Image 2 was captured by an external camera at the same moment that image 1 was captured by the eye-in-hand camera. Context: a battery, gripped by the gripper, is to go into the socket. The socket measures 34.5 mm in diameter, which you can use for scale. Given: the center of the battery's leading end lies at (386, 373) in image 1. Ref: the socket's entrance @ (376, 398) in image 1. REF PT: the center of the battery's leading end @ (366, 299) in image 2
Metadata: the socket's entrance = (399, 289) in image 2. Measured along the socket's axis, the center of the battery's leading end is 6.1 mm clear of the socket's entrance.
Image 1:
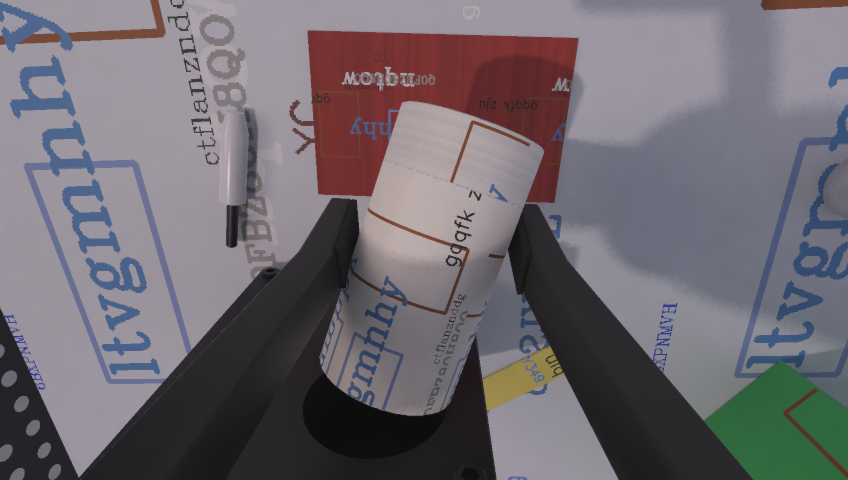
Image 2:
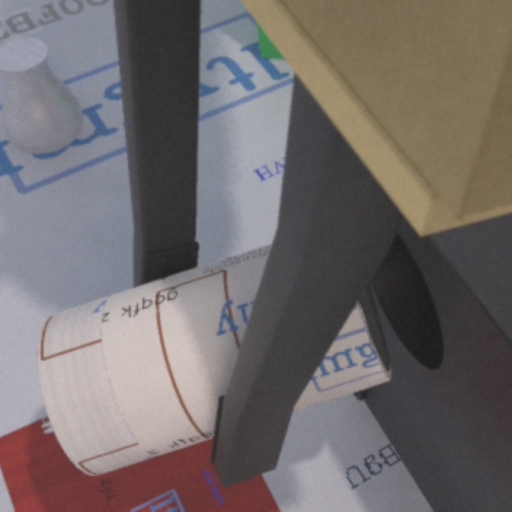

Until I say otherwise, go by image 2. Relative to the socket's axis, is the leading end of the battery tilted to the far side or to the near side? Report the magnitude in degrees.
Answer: Near side, 21.0°
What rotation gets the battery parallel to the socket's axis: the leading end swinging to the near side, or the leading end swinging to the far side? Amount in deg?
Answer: Far side, 21.0°
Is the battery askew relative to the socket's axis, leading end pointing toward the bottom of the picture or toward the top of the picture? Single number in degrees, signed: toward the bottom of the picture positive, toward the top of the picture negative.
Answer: 6.7
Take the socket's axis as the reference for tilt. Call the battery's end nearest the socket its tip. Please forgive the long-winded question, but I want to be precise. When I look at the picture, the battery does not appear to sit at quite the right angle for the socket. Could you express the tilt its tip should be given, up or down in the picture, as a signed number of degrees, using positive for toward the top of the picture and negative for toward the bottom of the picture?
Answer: +6.7°
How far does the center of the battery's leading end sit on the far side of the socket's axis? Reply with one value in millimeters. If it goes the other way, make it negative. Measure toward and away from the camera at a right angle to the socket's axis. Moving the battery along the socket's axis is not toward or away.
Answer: 2.9
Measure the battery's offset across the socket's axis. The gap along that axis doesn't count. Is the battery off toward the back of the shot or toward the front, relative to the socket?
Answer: Toward the back
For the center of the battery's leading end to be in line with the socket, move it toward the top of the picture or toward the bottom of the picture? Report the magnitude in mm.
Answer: Down, 0.9 mm
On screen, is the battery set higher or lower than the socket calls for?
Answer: higher
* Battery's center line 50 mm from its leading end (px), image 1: (455, 175)
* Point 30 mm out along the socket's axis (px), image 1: (373, 289)
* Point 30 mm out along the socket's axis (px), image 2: (260, 353)
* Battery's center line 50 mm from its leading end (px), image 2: (128, 376)
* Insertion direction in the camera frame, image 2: [0.86, -0.36, 0.36]
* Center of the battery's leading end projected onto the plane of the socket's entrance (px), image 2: (393, 287)
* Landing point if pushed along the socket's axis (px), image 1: (386, 393)
